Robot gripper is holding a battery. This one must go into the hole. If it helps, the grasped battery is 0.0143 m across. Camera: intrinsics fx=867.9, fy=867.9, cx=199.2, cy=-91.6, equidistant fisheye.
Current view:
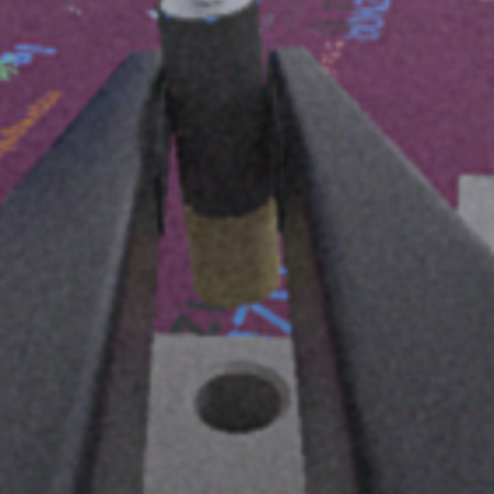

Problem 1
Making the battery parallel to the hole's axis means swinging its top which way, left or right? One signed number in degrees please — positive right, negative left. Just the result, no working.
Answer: 5
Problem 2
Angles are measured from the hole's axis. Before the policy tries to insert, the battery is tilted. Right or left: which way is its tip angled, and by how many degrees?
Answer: Right, 5 degrees
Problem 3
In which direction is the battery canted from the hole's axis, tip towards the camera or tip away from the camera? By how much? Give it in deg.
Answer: 0°
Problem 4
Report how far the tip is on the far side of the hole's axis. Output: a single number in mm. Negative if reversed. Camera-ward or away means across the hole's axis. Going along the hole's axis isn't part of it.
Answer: -2.1
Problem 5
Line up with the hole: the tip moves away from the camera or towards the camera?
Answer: Away
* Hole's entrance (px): (237, 396)
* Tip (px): (237, 281)
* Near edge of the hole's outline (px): (237, 428)
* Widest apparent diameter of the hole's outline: 89 px
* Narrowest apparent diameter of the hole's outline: 62 px
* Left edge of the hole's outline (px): (193, 396)
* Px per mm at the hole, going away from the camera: 3.8
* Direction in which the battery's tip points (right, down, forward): [0.10, 0.96, 0.25]
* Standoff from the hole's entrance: 30.6 mm
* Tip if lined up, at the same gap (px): (237, 273)
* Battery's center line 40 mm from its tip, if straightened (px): (236, 63)
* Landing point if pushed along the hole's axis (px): (237, 404)
